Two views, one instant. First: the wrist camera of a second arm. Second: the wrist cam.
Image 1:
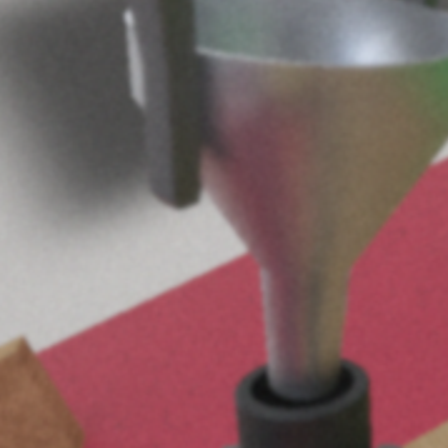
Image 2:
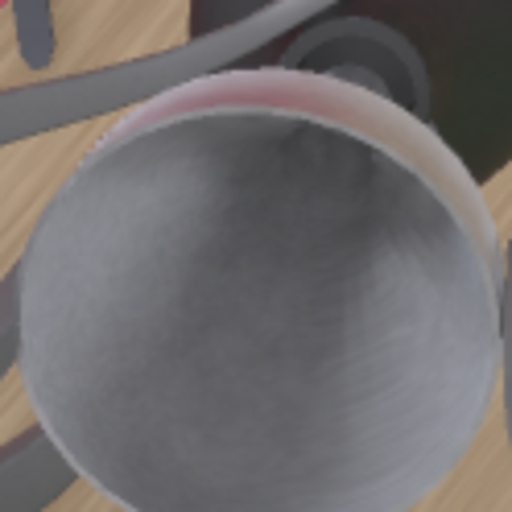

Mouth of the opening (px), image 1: [302, 383]
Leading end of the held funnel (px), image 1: [304, 378]
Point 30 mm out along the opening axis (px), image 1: [290, 219]
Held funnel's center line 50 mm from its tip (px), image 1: [309, 102]
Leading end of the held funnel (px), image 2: [350, 103]
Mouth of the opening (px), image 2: [351, 98]
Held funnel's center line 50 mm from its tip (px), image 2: [280, 275]
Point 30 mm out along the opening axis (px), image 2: [330, 151]
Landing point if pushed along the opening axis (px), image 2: [351, 101]
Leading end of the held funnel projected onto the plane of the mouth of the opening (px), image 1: [304, 384]

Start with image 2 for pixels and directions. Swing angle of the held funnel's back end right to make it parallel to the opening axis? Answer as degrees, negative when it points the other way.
+4

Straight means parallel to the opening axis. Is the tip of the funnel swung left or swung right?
It's swung right.

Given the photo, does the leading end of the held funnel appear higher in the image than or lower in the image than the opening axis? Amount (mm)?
0 mm

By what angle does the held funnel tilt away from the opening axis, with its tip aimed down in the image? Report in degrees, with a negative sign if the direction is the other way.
-9

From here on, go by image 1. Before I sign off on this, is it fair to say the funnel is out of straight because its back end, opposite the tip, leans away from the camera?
No
